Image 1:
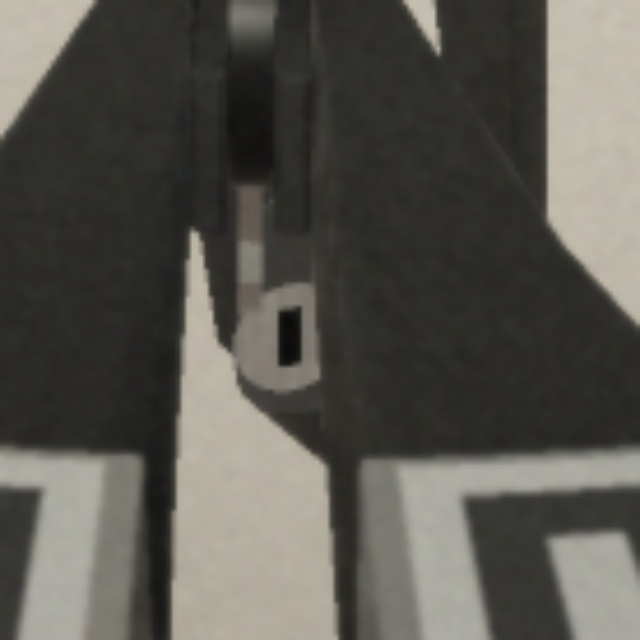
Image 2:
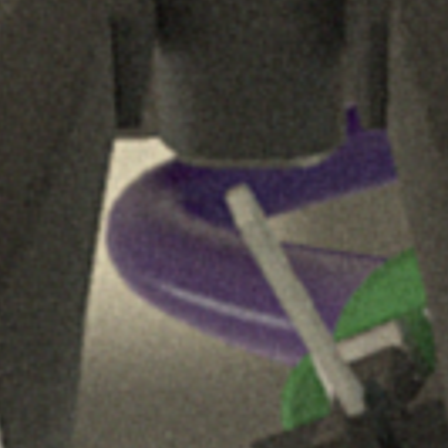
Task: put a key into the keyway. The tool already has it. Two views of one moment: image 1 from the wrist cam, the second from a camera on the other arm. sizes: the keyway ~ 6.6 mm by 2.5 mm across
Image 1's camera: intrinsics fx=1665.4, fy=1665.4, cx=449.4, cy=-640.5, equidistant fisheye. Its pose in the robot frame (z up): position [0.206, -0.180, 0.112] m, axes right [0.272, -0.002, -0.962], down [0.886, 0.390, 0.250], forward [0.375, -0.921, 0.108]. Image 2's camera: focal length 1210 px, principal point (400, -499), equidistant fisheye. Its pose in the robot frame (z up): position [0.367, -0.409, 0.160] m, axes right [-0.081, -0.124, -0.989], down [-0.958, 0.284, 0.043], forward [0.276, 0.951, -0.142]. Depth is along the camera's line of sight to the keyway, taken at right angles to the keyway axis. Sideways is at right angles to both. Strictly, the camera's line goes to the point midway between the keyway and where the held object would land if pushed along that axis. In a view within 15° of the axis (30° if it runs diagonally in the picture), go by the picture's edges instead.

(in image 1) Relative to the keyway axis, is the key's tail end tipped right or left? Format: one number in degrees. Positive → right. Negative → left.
20
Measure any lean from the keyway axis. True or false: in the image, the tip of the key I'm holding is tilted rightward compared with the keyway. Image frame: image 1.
False
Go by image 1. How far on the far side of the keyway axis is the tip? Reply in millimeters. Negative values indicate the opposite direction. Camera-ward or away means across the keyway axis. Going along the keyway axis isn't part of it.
-2
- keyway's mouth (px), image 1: (290, 336)
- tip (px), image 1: (250, 305)
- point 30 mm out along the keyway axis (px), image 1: (148, 195)
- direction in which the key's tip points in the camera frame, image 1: [-0.09, 0.88, 0.46]
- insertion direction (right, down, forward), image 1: [0.33, 0.80, 0.50]
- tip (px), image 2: (235, 191)
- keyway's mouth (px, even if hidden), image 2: (226, 110)
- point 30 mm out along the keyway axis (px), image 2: (234, 338)
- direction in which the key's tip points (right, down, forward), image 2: [-0.42, -0.90, 0.13]
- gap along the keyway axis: 11 mm
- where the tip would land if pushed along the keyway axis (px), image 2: (233, 105)
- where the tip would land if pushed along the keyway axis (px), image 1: (297, 350)
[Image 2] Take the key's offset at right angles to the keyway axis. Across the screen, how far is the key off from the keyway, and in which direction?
1 mm to the right
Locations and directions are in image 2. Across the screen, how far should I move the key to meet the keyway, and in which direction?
1 mm to the left
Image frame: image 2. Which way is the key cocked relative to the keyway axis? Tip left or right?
left
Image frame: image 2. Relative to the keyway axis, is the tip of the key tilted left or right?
left
